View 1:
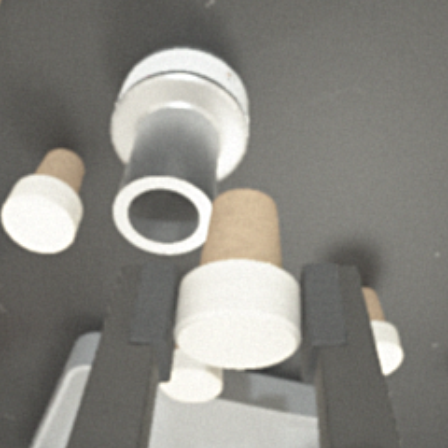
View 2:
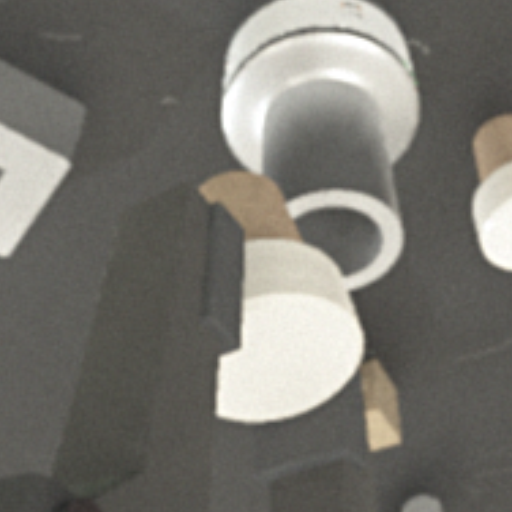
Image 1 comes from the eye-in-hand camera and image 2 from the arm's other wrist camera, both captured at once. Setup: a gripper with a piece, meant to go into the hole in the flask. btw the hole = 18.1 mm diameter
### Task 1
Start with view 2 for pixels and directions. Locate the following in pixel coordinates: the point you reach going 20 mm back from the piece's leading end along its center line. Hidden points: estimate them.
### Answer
(255, 293)
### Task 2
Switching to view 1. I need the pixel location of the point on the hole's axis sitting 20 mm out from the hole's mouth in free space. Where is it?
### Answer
(152, 275)
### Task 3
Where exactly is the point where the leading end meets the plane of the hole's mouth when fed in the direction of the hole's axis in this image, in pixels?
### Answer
(243, 197)
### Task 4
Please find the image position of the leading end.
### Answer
(243, 211)
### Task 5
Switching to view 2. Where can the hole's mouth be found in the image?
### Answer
(330, 244)
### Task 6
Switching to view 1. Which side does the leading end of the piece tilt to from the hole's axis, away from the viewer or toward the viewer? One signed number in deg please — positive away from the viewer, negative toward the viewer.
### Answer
-10
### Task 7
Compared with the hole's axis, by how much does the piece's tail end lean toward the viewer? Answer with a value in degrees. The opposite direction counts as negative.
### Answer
-10
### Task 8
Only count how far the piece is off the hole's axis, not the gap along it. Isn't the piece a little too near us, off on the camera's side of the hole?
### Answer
Yes
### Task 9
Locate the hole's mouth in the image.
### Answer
(163, 217)
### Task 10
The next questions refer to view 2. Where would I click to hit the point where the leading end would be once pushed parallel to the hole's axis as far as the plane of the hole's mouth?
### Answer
(238, 188)
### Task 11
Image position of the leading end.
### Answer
(236, 209)
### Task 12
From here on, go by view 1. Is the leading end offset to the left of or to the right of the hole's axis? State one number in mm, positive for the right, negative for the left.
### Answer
18.4
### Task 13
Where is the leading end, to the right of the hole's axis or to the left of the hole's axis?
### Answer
Right
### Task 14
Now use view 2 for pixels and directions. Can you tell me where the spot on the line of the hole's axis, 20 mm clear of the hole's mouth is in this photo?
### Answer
(336, 332)
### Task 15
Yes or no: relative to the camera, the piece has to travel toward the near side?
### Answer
No
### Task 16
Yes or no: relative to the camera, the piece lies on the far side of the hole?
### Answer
No
